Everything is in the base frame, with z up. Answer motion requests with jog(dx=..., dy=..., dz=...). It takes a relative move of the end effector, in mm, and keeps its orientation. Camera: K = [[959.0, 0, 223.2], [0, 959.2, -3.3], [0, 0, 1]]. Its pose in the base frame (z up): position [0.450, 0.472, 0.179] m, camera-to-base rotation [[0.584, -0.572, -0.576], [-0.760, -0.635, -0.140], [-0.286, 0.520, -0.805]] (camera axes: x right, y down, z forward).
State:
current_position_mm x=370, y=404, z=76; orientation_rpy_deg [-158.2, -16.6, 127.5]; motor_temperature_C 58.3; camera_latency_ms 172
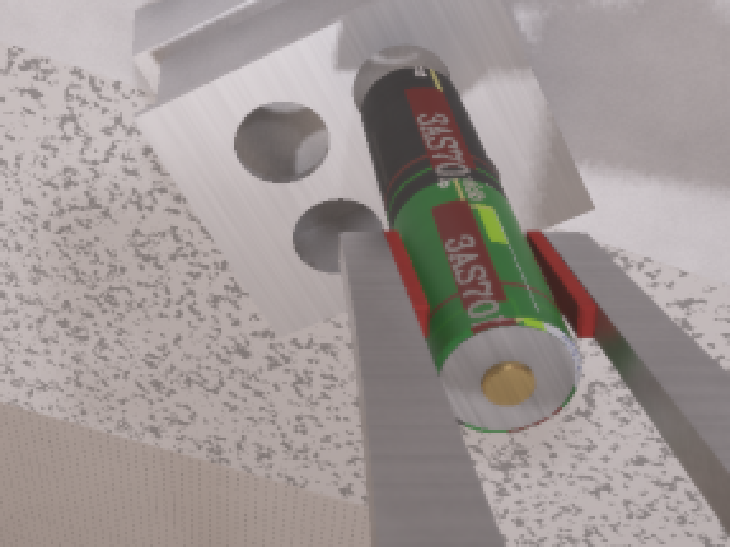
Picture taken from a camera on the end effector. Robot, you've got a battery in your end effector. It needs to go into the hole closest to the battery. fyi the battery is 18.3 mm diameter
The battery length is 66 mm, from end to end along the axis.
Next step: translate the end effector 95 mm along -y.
jog(dx=0, dy=-95, dz=0)

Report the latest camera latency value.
172 ms

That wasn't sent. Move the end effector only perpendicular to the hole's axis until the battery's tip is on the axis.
jog(dx=0, dy=0, dz=0)
